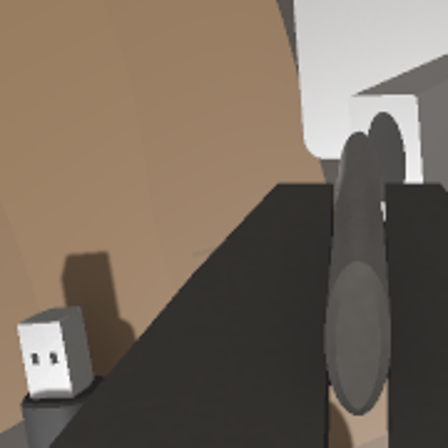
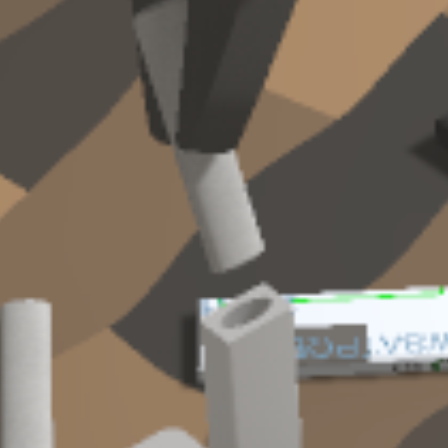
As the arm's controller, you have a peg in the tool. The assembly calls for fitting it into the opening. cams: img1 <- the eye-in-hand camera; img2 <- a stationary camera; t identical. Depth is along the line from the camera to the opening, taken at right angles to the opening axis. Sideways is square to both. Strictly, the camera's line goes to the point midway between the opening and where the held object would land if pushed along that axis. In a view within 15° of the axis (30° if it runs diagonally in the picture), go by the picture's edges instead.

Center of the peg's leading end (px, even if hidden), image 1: (359, 179)
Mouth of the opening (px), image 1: (386, 158)
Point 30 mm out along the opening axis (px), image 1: (230, 253)
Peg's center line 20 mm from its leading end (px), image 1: (358, 245)
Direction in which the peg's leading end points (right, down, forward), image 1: [0.00, -0.05, 1.00]
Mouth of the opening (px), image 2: (246, 312)
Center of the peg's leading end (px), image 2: (239, 263)
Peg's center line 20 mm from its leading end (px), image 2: (197, 130)
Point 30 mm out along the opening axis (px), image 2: (233, 141)
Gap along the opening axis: 0.008 m
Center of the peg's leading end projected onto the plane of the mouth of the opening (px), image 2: (242, 310)
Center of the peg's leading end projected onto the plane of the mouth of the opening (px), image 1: (394, 157)
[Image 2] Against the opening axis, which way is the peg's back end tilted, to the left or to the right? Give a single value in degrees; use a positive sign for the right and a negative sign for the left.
-12
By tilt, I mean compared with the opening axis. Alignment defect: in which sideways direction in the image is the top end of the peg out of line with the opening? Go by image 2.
Left
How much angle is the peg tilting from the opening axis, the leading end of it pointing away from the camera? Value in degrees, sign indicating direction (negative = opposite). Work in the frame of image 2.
-18
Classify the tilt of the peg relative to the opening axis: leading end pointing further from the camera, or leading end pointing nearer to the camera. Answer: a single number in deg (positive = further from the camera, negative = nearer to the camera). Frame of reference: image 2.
-18
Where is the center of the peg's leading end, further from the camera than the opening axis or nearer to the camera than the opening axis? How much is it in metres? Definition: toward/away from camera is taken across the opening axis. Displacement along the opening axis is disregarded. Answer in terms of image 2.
0.001 m further
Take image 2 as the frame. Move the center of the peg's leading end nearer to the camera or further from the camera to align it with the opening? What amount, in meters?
0.001 m nearer
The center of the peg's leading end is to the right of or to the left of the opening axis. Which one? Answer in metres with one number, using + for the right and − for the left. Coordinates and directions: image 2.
0.000
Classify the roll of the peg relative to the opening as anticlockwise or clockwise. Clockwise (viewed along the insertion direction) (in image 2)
Clockwise
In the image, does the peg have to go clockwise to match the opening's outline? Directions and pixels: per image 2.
No.
